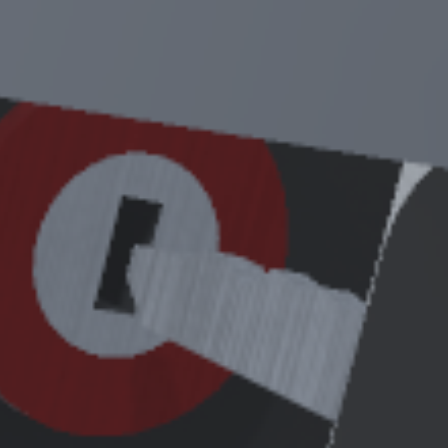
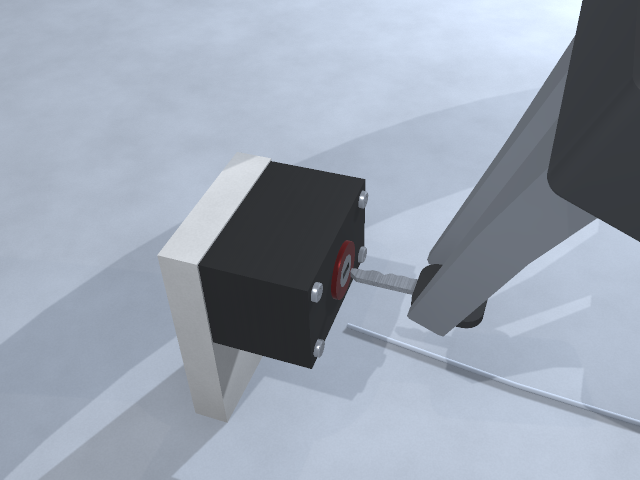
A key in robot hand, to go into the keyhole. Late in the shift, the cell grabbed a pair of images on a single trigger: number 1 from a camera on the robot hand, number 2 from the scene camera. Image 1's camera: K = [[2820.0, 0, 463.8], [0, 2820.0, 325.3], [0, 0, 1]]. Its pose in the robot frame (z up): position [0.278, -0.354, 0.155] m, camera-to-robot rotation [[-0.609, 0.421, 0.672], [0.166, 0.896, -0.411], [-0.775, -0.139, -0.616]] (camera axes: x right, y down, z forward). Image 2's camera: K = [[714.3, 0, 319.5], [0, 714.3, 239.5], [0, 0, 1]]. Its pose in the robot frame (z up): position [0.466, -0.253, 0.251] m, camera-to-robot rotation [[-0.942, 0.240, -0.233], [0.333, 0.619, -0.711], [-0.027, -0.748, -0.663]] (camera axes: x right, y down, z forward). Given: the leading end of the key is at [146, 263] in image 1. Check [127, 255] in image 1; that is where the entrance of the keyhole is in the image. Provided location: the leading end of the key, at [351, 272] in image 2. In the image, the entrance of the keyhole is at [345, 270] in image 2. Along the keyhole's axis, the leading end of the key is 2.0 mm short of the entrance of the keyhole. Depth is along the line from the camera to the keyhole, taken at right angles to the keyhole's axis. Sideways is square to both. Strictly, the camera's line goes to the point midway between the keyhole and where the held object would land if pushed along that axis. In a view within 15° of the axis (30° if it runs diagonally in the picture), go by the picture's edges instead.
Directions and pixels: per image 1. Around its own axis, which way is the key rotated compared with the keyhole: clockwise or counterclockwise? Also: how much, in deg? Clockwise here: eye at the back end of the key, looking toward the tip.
0°
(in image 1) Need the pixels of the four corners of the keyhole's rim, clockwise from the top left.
[121, 194], [162, 203], [134, 315], [92, 308]
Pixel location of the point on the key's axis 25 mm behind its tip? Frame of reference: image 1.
[384, 374]
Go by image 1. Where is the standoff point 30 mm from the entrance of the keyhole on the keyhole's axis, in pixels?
[417, 389]
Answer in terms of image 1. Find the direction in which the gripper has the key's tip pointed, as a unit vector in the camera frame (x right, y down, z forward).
[-0.57, -0.24, 0.78]
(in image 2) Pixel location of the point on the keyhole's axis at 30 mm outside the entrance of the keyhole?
[426, 289]
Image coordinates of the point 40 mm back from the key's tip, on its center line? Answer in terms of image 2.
[460, 297]
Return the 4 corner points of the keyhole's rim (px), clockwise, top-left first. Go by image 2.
[348, 261], [348, 267], [342, 279], [342, 274]
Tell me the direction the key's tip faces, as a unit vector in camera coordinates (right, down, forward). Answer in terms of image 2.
[-0.94, -0.21, 0.27]
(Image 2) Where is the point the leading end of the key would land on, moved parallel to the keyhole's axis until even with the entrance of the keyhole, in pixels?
[345, 270]
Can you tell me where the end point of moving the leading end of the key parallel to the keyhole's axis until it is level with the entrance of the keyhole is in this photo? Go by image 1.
[130, 255]
